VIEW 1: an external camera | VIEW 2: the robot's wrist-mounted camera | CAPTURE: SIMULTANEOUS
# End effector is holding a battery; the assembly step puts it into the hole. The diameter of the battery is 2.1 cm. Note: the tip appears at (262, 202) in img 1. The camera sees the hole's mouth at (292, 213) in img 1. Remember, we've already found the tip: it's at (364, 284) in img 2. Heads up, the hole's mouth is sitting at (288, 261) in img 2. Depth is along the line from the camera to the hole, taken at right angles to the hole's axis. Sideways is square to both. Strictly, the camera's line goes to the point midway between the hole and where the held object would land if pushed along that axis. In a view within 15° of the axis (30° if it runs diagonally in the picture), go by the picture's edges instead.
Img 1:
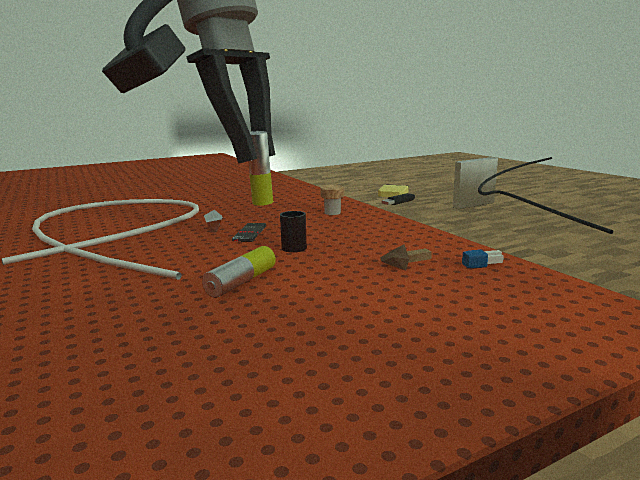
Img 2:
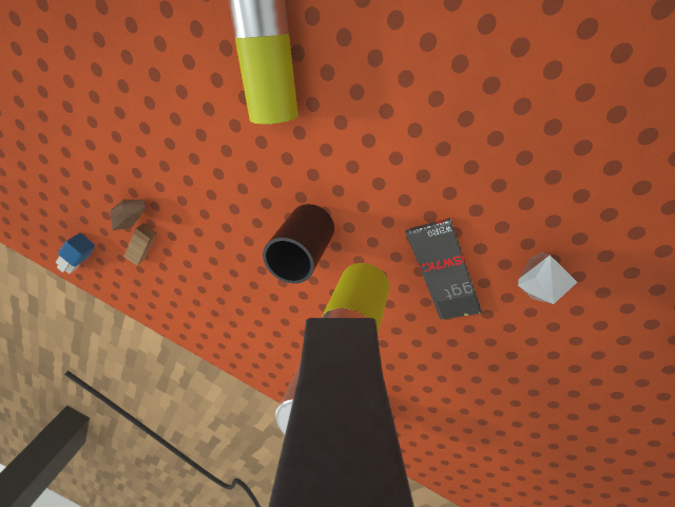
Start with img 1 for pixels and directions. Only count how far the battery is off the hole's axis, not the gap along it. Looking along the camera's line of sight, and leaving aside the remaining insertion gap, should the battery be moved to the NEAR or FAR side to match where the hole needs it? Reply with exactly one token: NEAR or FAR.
NEAR

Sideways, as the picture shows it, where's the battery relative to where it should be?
Too far left

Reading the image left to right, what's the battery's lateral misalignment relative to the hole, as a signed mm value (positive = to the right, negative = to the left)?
-28.8 mm

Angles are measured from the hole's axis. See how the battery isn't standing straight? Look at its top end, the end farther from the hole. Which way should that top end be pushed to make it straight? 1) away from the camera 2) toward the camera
1

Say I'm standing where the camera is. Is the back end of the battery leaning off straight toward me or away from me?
Toward

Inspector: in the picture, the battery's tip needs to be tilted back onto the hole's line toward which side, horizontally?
Left

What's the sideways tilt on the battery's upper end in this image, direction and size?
Left, 2°
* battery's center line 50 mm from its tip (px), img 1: (258, 153)
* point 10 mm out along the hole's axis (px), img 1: (292, 203)
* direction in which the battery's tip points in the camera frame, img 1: [0.05, 0.94, 0.35]
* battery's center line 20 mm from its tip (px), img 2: (354, 312)
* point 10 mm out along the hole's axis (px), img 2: (279, 273)
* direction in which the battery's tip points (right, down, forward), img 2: [0.26, -0.47, 0.84]
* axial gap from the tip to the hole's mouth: 6.9 mm
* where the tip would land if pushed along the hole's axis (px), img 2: (368, 274)
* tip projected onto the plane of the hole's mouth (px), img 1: (263, 209)
